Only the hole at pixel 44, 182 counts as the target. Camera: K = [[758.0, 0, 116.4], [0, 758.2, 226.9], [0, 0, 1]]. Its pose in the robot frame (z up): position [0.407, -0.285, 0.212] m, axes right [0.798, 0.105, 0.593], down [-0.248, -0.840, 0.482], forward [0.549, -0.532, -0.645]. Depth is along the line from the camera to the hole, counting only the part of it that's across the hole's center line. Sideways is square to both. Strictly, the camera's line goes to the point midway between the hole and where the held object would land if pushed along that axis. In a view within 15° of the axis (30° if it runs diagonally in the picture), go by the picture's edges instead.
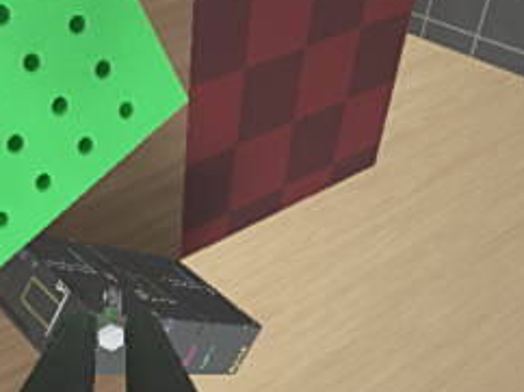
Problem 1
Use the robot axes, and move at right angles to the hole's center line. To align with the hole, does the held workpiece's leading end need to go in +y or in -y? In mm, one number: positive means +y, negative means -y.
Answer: 13.3
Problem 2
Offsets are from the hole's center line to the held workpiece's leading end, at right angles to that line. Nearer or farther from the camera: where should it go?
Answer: nearer
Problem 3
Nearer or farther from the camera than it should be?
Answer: farther
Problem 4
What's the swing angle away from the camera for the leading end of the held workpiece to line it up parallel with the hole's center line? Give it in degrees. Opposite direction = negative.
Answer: -28
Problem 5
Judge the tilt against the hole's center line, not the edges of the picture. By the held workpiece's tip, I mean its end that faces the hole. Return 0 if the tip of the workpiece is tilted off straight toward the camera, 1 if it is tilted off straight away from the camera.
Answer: 1
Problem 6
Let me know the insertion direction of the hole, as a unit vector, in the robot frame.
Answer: [0.09, -0.15, -0.99]
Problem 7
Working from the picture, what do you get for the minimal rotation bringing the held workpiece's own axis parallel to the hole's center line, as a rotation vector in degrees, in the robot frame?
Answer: [7, 32, -4]
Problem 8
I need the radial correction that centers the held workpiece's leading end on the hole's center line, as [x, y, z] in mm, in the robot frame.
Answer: [-0.8, 13.3, -2.0]
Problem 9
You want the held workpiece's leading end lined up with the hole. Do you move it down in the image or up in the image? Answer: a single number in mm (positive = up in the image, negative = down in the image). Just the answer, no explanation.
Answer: 8.9
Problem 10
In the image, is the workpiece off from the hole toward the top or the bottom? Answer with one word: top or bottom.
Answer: bottom
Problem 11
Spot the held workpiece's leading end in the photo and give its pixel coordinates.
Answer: x=112, y=293
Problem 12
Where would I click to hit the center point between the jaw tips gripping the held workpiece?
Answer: x=111, y=328
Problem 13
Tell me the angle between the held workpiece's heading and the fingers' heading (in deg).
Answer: 0 degrees
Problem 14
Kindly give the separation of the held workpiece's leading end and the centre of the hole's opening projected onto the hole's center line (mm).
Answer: 25.8 mm
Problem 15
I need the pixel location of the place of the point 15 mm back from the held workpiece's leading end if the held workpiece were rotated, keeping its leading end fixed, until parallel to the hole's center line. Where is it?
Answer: x=157, y=331
